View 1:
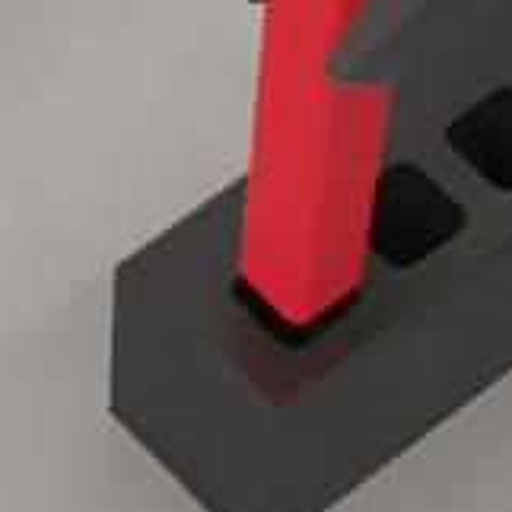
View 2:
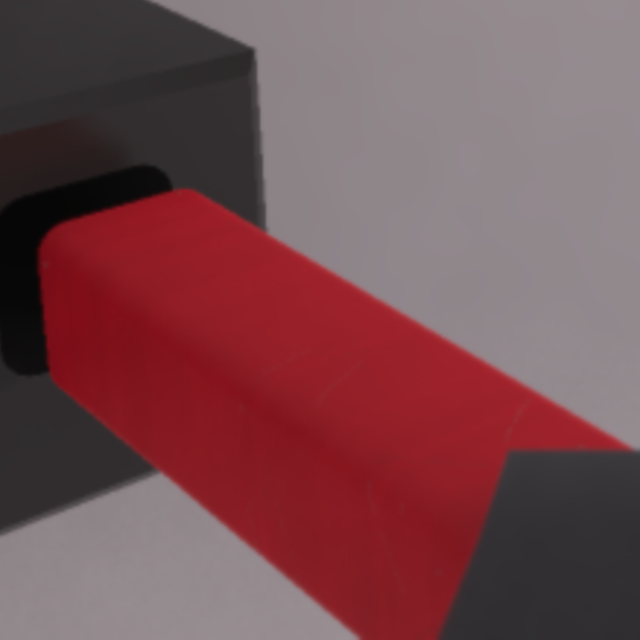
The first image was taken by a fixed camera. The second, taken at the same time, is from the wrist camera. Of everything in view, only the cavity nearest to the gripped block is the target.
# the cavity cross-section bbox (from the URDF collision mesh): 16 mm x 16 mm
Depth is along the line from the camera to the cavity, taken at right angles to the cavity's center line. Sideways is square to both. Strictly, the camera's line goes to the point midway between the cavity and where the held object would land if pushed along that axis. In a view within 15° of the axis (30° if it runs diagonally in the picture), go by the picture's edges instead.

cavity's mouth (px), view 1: [295, 293]
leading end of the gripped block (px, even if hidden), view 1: [300, 273]
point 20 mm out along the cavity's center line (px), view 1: [306, 216]
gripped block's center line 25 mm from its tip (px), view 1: [312, 175]
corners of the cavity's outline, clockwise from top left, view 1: [222, 287], [299, 231], [369, 298], [292, 356]
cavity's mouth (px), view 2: [88, 269]
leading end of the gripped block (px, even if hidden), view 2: [127, 286]
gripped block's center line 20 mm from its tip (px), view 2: [254, 375]
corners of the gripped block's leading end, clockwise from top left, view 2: [39, 232], [197, 187], [207, 335], [54, 388]
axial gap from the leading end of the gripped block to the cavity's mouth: 6.4 mm
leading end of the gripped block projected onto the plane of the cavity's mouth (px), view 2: [92, 260]
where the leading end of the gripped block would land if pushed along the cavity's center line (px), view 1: [296, 297]
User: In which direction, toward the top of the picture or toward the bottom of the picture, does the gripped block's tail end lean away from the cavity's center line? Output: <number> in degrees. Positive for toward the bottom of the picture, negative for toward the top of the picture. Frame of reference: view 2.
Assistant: 0
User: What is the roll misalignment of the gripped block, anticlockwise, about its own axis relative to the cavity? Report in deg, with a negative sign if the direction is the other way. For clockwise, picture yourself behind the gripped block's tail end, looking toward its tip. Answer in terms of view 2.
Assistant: 0
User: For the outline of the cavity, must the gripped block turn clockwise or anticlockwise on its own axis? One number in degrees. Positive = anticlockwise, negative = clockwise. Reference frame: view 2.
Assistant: 0
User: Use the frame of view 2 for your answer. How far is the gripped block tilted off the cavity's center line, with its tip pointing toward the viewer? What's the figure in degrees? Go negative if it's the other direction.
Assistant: 0
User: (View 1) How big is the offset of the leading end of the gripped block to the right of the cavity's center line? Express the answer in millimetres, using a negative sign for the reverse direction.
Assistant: 0.2
